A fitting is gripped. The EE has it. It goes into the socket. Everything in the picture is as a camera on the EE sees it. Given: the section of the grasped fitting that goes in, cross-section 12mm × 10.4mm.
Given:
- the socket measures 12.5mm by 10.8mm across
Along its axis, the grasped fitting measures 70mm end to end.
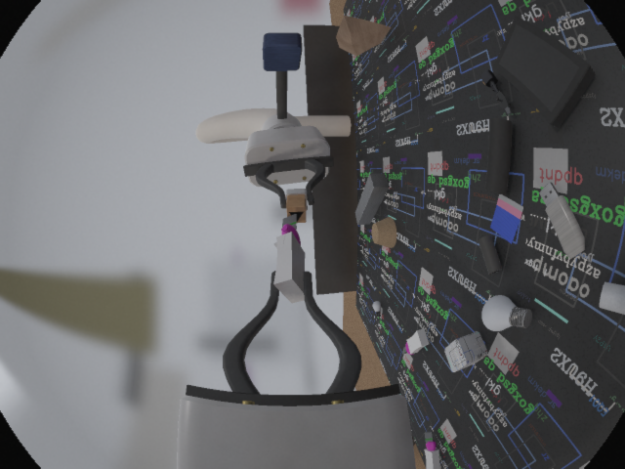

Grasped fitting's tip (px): (291, 219)
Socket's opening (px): (296, 215)
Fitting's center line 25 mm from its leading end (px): (291, 240)
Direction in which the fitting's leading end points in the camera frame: [-0.07, -0.66, 0.75]
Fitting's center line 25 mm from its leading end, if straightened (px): (290, 241)
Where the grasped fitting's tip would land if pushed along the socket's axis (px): (291, 218)
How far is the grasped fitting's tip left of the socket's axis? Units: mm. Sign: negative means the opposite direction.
+4
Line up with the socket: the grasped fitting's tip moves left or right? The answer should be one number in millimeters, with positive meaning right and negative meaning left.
+4
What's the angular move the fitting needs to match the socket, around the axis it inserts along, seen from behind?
20.9 degrees clockwise
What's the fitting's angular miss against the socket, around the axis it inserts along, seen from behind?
20.9 degrees counterclockwise
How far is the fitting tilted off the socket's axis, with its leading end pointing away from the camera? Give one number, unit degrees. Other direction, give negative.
+3.1
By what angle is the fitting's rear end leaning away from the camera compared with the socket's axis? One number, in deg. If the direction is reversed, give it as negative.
-3.1
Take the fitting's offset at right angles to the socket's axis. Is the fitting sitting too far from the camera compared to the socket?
Yes
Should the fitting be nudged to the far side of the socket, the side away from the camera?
No
